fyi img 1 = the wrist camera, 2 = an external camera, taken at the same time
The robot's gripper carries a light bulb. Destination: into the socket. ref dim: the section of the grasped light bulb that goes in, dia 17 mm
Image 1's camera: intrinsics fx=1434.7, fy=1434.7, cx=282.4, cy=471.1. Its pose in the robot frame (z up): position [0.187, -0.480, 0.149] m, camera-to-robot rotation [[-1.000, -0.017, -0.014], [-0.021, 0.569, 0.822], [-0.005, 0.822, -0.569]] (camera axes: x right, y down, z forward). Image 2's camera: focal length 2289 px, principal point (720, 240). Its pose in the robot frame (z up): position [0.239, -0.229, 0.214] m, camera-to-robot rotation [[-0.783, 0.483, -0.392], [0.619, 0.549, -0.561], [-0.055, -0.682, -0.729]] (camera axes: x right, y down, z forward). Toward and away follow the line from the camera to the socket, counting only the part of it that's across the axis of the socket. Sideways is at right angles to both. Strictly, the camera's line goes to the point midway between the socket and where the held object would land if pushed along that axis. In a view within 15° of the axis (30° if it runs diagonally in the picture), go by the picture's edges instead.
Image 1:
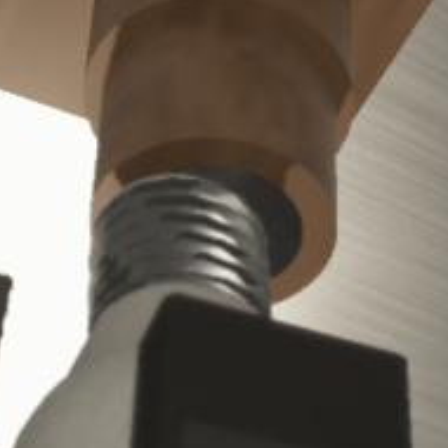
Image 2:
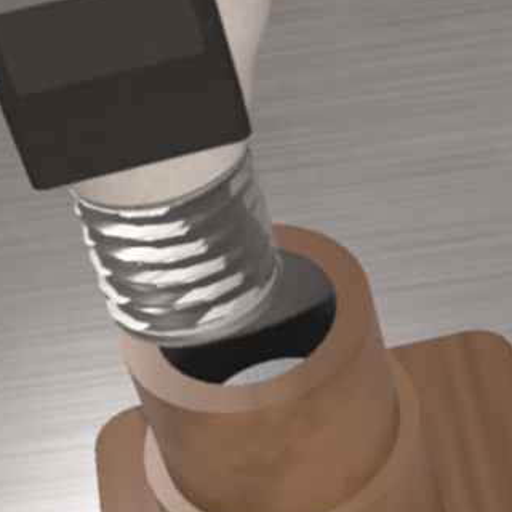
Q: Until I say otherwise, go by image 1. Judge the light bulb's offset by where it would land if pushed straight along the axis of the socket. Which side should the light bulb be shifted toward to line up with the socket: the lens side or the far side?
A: the far side
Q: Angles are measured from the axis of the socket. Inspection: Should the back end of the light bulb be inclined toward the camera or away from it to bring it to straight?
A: The back end should be inclined 9° away from the camera.
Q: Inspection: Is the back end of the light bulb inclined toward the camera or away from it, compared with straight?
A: The back end is inclined 9° toward the camera.
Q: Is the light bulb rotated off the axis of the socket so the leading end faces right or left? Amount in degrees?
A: Left, 3°
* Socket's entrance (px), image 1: (213, 232)
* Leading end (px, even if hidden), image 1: (178, 242)
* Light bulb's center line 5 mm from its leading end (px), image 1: (179, 275)
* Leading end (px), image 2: (199, 295)
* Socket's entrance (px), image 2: (246, 314)
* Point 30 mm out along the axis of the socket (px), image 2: (175, 88)
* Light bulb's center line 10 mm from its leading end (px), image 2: (173, 211)
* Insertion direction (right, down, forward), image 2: [0.06, 0.68, 0.73]
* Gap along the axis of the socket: 3.5 mm
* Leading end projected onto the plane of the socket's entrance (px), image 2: (207, 318)
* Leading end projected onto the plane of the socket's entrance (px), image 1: (179, 216)
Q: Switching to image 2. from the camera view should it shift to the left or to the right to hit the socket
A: to the right
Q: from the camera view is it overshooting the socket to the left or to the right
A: to the left
